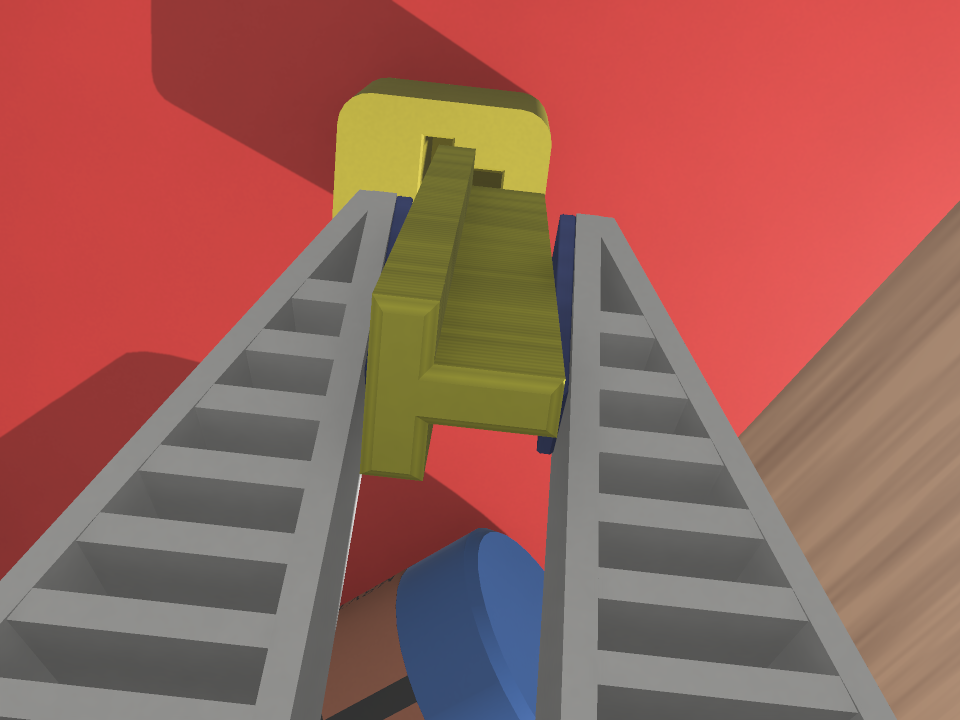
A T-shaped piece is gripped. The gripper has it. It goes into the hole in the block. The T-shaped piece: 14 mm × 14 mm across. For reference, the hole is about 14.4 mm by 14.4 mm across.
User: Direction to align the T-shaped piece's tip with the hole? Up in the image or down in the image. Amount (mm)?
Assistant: Down, 7 mm
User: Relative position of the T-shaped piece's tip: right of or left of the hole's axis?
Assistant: Right
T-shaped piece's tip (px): (488, 203)
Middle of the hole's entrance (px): (460, 181)
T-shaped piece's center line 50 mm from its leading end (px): (471, 334)
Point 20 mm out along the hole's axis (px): (454, 206)
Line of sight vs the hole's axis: 12°
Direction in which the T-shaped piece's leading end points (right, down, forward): [0.04, -0.36, 0.93]
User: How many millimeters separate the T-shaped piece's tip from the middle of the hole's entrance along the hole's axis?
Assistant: Hard to tell when looking along the axis: roughly 41 to 61 mm. A look from the side would settle it.
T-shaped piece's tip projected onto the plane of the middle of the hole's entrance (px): (496, 141)
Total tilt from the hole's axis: 0°
